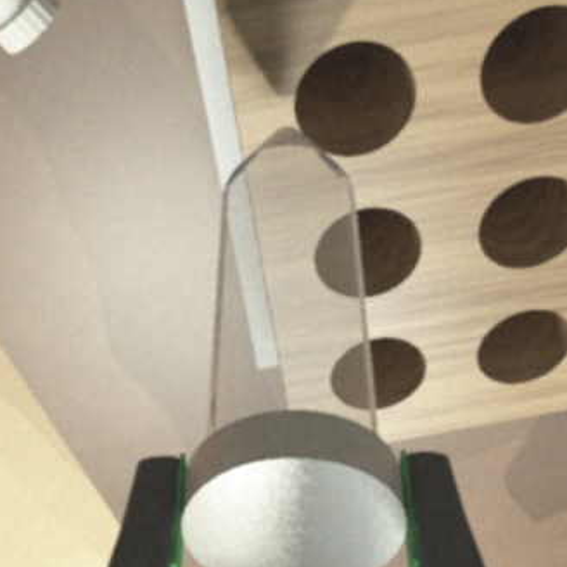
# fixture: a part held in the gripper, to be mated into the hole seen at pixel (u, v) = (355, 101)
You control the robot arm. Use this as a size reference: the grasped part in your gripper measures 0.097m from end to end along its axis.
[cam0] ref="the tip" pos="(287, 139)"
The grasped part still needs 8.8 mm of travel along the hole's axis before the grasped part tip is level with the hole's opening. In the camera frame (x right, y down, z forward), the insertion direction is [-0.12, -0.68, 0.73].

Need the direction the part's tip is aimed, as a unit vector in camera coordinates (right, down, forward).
[0.00, -0.72, 0.70]

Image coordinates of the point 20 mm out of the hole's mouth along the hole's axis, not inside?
(374, 149)

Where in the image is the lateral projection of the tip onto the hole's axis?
(363, 121)

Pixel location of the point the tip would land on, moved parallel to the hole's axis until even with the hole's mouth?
(281, 119)

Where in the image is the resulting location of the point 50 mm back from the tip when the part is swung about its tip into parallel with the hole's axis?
(326, 288)

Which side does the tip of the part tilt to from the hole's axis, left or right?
right

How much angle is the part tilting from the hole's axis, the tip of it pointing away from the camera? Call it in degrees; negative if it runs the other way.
0

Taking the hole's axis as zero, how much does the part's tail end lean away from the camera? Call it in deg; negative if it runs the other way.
0
